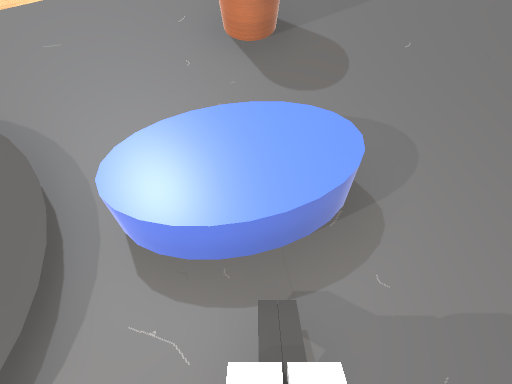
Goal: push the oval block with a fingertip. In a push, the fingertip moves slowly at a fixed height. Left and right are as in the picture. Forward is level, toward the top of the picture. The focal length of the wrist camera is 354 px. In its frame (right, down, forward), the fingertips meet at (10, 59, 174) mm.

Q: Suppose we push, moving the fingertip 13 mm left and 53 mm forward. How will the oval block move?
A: It slides along with almost no turn.

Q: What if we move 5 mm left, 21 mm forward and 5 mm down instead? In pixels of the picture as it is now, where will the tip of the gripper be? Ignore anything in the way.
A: (266, 273)
